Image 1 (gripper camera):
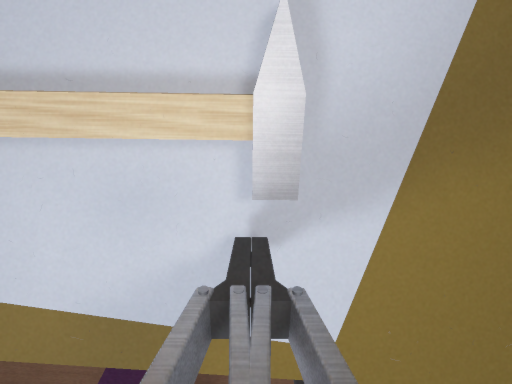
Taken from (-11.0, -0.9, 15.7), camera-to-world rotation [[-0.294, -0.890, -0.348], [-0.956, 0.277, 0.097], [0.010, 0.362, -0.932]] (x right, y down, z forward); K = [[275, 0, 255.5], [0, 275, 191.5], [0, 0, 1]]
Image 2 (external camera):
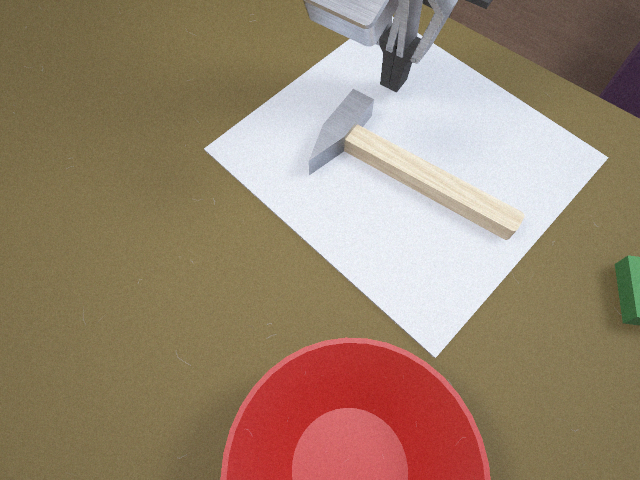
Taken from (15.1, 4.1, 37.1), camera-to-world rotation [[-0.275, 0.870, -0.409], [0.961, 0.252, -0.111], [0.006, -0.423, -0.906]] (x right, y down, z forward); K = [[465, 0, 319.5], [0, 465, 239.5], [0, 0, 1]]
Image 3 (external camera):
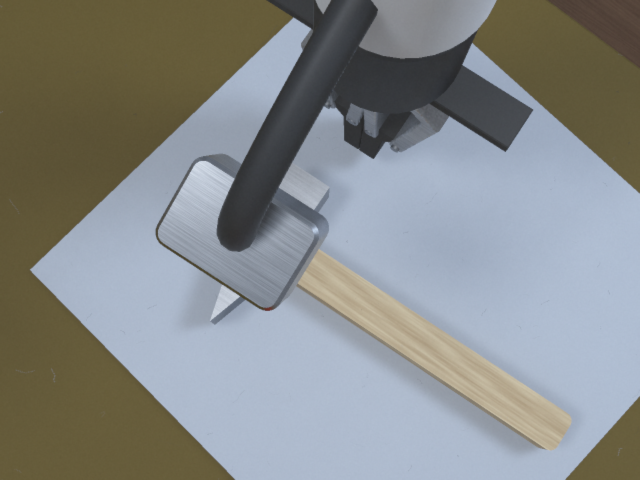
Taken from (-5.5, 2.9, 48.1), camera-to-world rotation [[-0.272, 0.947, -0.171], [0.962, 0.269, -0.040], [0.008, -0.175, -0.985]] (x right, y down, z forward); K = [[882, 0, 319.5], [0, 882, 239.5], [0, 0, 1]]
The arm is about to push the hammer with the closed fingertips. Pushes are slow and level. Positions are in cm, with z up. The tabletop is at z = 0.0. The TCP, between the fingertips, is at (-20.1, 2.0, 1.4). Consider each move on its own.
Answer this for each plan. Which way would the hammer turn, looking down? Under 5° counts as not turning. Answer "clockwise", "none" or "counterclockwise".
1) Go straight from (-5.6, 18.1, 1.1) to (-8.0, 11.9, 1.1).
none
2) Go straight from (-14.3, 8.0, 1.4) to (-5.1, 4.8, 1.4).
clockwise
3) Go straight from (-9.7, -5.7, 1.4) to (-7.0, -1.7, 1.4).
counterclockwise
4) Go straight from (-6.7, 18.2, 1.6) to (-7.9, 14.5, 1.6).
none
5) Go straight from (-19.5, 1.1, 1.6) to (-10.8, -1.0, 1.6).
none
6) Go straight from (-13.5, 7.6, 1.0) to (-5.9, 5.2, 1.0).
clockwise
